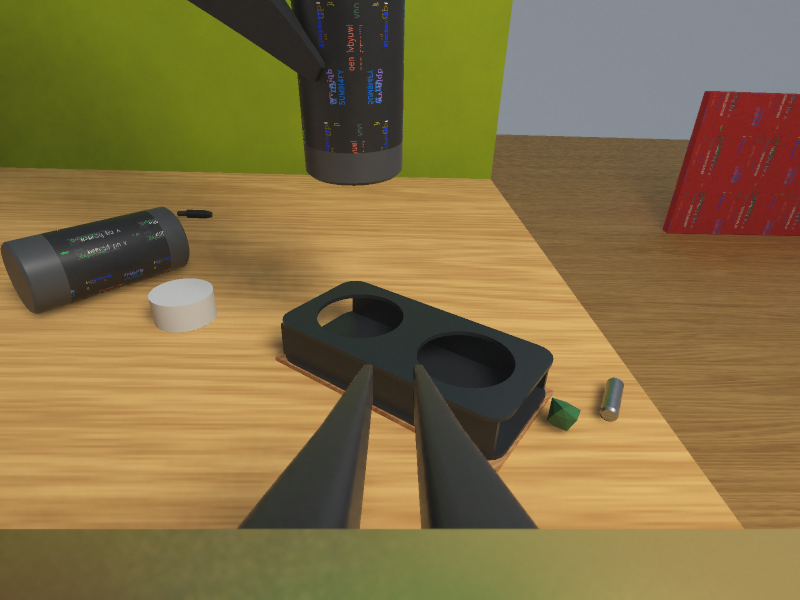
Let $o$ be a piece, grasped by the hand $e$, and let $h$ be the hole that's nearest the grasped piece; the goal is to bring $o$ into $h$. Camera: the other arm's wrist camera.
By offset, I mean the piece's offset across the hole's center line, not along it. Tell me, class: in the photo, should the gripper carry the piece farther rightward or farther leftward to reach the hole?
It should carry it farther rightward.
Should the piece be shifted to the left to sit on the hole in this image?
No
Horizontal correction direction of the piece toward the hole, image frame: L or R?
R
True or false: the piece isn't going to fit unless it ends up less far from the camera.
True
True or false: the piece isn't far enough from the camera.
False
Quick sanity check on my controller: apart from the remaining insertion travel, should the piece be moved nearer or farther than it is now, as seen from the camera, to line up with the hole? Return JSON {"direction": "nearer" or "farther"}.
{"direction": "nearer"}
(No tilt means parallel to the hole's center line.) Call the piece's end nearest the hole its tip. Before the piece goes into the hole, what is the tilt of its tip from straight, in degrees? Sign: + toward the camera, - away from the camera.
-4°
